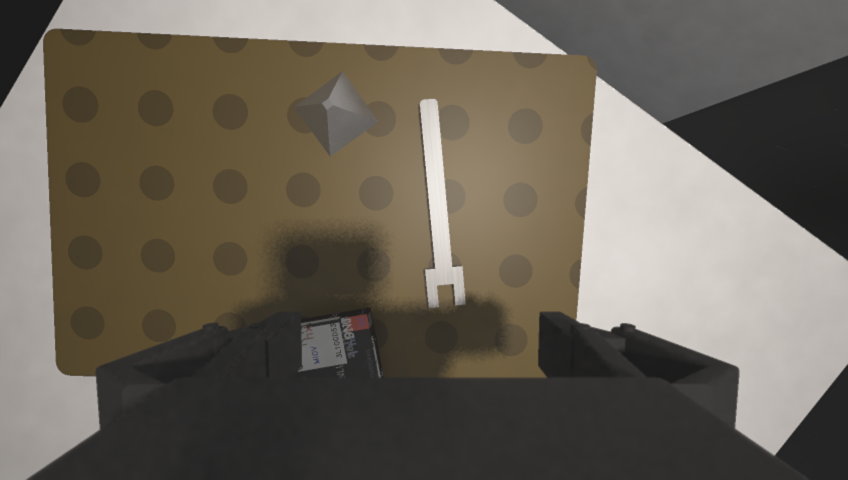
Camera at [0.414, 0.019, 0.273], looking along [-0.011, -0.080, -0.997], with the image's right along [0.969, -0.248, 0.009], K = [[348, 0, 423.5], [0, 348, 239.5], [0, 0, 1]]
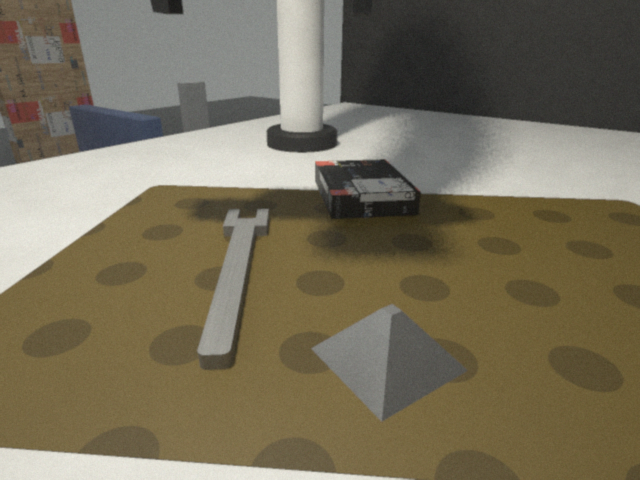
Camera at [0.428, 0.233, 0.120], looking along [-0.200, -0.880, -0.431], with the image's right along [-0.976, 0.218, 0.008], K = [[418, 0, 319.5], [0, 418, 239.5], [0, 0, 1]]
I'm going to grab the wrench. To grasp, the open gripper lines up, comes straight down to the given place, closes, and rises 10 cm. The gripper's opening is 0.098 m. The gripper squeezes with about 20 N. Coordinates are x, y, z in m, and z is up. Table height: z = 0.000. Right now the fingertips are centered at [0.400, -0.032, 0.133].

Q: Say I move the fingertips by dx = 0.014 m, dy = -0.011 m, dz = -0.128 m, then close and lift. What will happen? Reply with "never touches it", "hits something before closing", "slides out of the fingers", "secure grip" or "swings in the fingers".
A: secure grip

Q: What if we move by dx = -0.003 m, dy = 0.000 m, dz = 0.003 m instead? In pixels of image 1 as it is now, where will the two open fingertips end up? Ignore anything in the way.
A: [291, 344] and [534, 344]

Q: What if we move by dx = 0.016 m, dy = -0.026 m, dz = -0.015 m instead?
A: [362, 371] and [573, 371]

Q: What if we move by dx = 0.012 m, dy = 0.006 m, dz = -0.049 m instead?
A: [350, 290] and [527, 291]

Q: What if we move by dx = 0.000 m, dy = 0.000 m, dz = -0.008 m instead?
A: [307, 332] and [532, 332]

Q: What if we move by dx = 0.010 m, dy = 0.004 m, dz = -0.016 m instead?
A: [333, 313] and [547, 314]

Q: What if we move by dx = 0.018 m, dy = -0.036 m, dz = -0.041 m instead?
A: [378, 366] and [559, 366]

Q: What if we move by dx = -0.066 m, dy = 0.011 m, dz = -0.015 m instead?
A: [166, 339] and [381, 340]
